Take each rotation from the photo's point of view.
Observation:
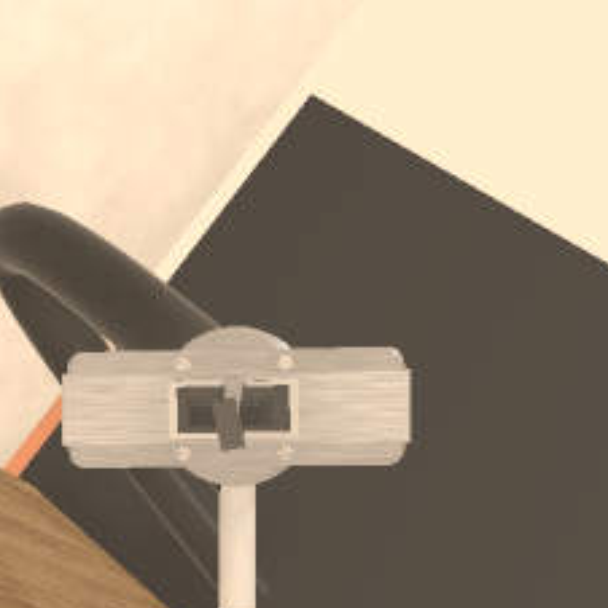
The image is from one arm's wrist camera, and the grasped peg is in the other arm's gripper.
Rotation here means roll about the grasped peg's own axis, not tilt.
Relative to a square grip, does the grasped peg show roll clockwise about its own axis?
No

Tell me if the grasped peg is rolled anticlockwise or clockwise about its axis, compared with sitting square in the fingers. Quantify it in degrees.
Anticlockwise, 11°
